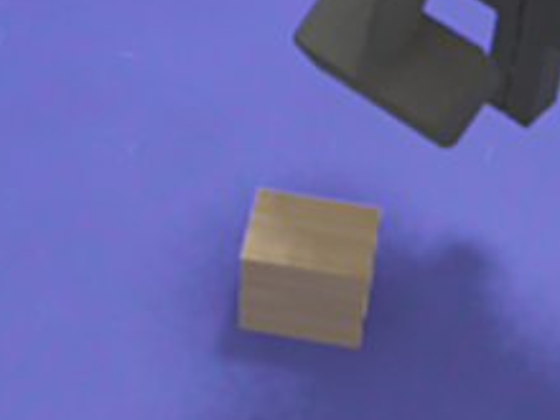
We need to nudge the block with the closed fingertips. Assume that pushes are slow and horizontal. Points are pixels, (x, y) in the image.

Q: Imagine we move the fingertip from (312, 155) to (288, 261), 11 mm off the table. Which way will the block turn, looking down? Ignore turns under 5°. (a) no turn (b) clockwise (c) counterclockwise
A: c
